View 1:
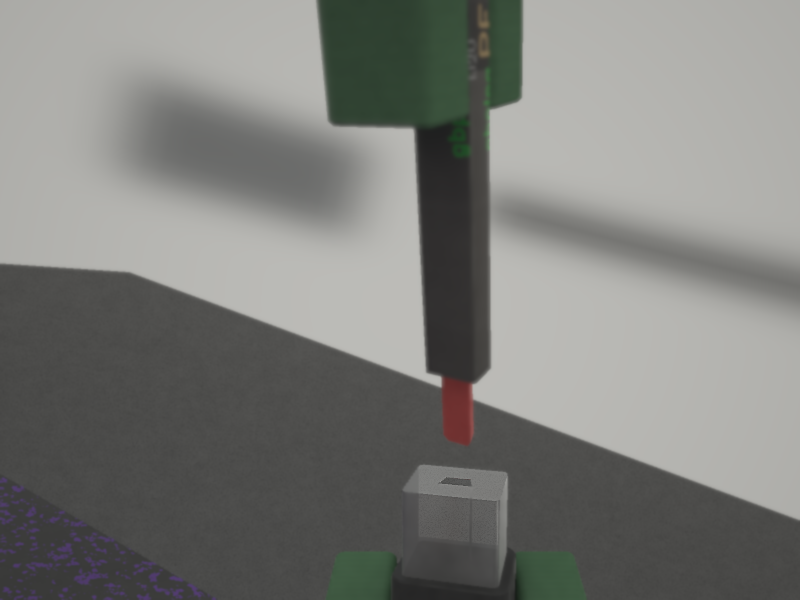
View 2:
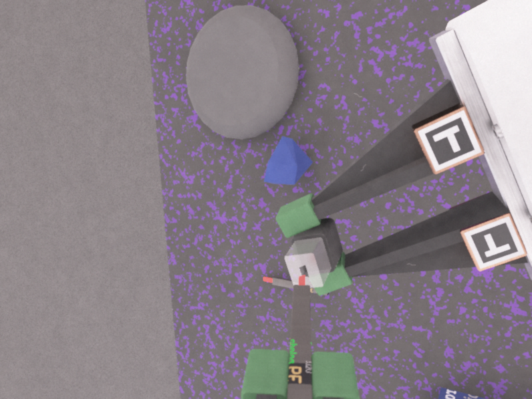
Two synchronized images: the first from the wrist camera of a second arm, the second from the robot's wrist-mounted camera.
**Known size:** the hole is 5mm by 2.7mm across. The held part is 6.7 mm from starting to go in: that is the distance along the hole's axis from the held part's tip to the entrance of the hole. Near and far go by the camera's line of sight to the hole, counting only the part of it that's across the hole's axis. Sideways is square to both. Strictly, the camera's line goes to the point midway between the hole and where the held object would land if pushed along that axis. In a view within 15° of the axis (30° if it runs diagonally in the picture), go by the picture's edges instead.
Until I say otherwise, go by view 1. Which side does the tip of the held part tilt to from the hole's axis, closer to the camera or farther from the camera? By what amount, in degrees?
farther, 17°
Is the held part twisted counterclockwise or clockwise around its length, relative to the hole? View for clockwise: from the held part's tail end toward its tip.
clockwise
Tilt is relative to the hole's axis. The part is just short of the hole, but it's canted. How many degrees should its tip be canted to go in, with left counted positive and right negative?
+2°
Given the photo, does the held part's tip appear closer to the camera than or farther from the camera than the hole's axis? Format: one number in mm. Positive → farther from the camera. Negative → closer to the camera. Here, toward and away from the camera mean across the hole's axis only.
-1.6
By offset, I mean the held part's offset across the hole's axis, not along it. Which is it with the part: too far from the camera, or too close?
Too close to the camera, 1.6 mm.
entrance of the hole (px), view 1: (456, 481)
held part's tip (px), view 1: (460, 440)
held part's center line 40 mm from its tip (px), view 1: (452, 158)
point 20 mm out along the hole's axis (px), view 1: (458, 346)
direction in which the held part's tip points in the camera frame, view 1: [0.05, 0.92, 0.38]
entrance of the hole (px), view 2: (303, 271)
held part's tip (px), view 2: (301, 279)
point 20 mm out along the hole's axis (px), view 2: (286, 303)
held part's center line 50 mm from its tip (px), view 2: (300, 377)
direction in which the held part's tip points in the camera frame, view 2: [0.07, -0.29, 0.95]
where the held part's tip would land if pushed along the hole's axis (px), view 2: (307, 269)
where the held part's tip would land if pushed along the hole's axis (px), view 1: (459, 485)
